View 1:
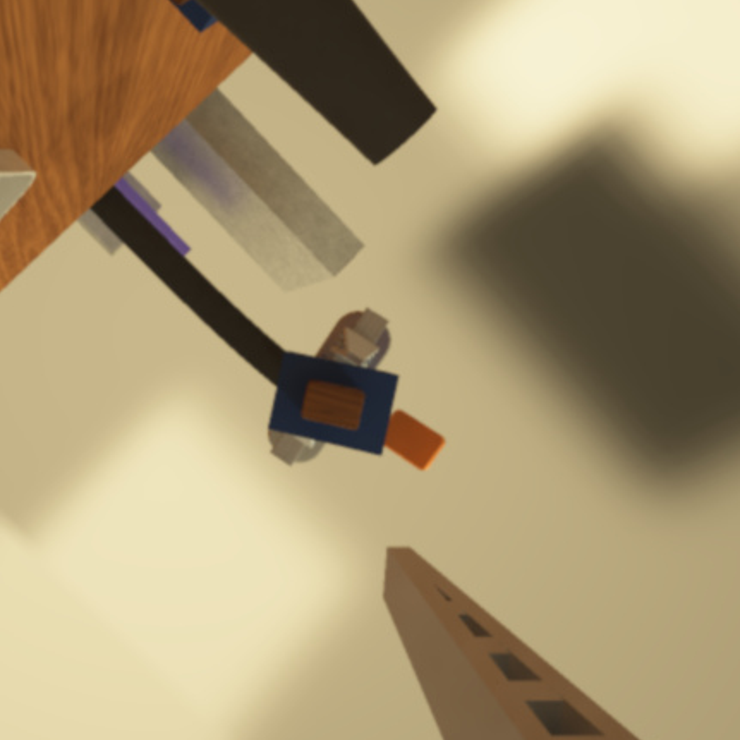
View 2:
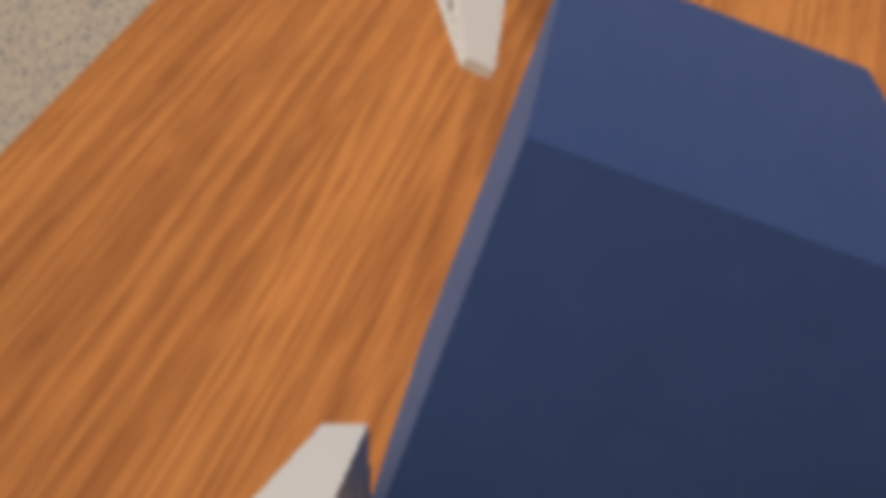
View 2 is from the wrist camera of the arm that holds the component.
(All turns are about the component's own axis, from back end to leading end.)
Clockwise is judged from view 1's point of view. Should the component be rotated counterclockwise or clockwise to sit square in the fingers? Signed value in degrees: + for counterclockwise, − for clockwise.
-21.2

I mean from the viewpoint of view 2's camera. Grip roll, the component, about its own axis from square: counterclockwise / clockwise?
Clockwise

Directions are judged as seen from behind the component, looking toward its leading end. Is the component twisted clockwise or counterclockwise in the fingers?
Clockwise

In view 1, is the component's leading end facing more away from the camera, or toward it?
Toward

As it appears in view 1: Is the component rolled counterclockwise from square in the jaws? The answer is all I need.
Yes
